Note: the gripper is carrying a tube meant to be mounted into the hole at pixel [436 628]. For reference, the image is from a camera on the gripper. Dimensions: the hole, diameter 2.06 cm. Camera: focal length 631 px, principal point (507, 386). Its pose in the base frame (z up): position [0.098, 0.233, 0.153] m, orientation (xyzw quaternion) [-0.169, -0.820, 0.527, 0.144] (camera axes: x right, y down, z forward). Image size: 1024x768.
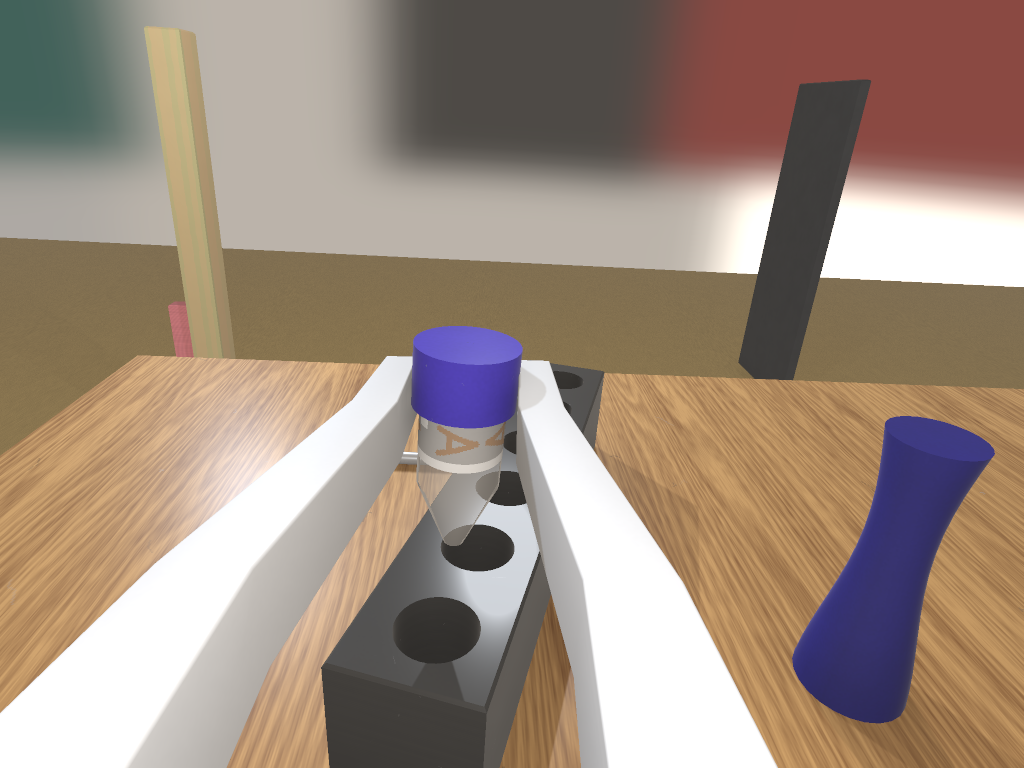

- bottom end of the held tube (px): (453, 539)
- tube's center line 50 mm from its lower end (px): (468, 345)
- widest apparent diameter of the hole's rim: 88 px
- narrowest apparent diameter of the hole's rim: 66 px
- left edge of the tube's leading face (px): (443, 539)
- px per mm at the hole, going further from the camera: 3.2
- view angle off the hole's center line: 45°
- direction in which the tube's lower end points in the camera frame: [-0.10, 0.91, 0.40]
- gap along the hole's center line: 16.2 mm
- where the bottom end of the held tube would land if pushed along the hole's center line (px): (451, 592)
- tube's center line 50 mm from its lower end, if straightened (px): (459, 344)
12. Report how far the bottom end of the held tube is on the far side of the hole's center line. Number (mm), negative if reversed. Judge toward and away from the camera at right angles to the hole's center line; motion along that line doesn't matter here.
11.8
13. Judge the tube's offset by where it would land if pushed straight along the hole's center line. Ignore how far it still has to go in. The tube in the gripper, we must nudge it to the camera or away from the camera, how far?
To the camera, 11.8 mm.
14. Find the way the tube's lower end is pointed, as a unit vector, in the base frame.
[0.03, -0.02, -1.00]
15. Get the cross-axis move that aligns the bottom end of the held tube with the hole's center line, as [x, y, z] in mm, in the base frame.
[7.4, 9.8, 0.0]
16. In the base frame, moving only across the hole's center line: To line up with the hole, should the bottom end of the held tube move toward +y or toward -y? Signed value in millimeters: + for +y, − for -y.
9.8
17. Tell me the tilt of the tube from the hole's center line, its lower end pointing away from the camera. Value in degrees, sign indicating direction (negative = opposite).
0
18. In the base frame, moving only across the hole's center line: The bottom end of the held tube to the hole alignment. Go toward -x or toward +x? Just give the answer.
+x
